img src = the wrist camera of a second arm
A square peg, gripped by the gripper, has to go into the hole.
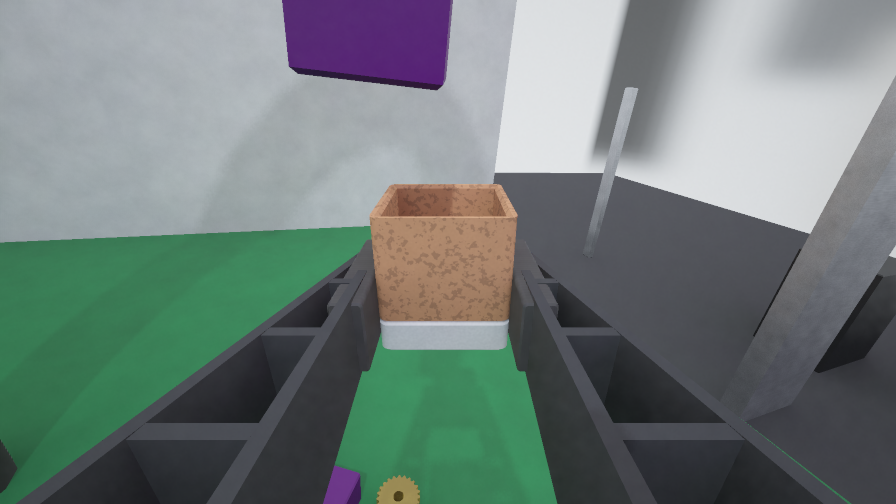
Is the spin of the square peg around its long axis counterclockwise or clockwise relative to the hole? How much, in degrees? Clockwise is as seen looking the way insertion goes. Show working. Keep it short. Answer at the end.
Across its tip, its midline runs from (320, 72) to (439, 86)
Matched to the hole, that would run from (320, 72) to (439, 86)
So it's rolled about 0°
Final answer: 0°
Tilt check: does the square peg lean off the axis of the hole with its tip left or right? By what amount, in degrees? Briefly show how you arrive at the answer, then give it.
Tip at (380, 79)
10 mm back along its center line: (381, 30)
If it were straight, that would be at (376, 30)
The difference has a component of 4.5 px right
At about 4.48 px/mm, that's 4.5 / 4.48 = 1.0 mm
Its rear end leans asin(1.0 / 10) = 6° that way, so its tip points left
Final answer: left, 6°
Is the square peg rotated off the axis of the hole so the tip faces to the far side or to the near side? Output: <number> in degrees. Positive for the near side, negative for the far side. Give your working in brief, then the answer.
If it were straight, the square peg would be seen about 92° from end-on
It's seen about 87° from end-on
Its rear end leans 92 - 87 = 5° to the near side, so its tip points to the far side
Final answer: -5
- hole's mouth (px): (444, 198)
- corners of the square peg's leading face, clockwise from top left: (297, 73), (337, 71), (441, 83), (437, 90)
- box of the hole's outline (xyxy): [378, 185, 508, 215]
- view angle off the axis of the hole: 75°
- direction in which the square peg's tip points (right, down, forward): [-0.11, 0.87, 0.48]
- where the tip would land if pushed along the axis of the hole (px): (389, 200)
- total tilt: 7°
